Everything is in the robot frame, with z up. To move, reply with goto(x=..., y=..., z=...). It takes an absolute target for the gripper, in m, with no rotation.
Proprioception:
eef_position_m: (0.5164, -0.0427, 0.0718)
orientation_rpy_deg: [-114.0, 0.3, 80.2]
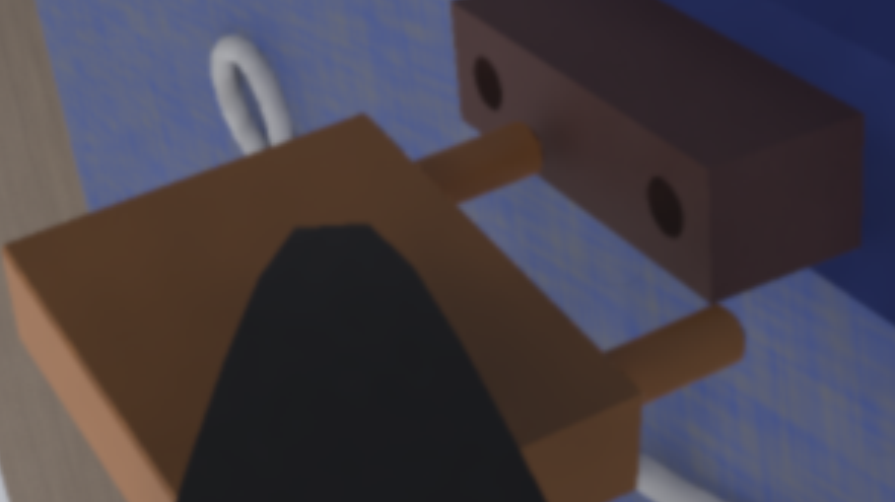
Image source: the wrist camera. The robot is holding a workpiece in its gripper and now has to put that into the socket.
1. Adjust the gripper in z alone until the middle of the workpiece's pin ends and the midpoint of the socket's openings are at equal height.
goto(x=0.5164, y=-0.0427, z=0.0710)

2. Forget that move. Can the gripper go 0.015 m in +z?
goto(x=0.5164, y=-0.0427, z=0.0868)
